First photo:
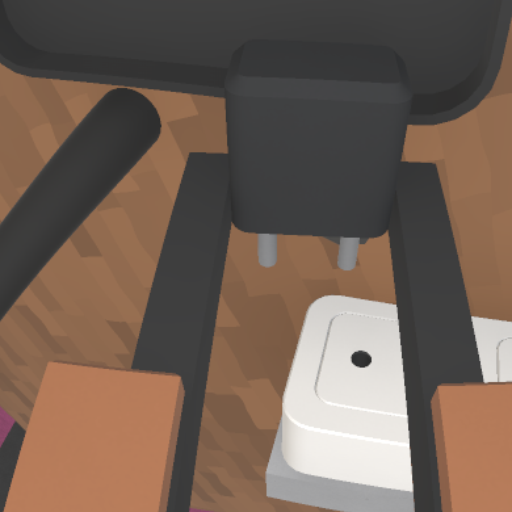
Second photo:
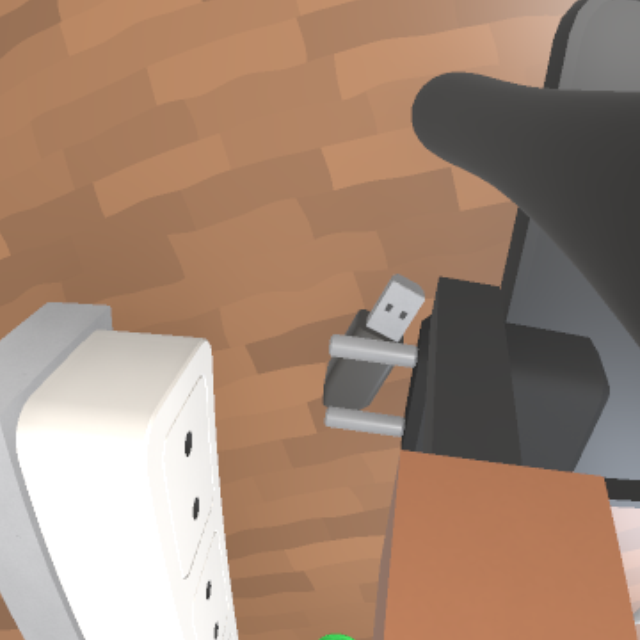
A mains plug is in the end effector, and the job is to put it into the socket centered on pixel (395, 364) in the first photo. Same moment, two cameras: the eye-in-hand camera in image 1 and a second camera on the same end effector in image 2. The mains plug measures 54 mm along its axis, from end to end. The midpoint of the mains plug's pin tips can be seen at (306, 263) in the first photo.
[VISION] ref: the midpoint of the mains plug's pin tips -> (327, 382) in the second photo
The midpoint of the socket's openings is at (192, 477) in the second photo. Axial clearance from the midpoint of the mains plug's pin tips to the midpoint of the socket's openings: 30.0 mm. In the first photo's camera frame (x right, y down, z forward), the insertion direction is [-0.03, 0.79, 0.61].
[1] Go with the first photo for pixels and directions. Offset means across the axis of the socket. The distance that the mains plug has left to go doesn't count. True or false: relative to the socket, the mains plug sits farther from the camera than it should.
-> True
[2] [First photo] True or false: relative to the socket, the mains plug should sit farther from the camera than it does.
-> False
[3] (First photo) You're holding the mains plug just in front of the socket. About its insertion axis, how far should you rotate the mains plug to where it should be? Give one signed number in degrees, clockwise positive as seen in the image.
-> +11°
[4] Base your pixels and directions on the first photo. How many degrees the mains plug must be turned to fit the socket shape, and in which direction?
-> 11° clockwise
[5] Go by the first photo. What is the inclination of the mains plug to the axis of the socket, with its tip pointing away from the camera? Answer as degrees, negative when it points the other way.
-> 3
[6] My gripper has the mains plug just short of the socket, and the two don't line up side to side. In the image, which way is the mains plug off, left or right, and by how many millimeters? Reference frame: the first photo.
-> Left, 26.4 mm
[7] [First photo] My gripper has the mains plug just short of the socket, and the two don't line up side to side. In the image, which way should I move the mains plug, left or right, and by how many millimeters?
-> Right, 26.4 mm
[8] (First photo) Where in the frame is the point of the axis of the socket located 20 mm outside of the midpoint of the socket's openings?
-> (408, 318)
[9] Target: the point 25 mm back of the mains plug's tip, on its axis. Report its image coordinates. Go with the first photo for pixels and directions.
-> (312, 183)
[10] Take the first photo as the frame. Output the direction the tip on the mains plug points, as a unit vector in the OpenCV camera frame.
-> [-0.04, 0.75, 0.66]
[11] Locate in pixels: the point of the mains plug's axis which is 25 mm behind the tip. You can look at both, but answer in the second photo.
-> (448, 399)
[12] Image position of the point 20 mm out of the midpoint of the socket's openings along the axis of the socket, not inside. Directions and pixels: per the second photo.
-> (276, 487)
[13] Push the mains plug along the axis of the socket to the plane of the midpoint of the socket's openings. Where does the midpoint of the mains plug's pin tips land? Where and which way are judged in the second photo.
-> (187, 368)
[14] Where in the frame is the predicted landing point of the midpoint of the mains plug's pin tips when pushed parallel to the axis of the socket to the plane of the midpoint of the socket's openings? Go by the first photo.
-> (302, 339)
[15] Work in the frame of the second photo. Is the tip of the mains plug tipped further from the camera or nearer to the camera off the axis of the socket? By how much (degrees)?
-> further, 2°
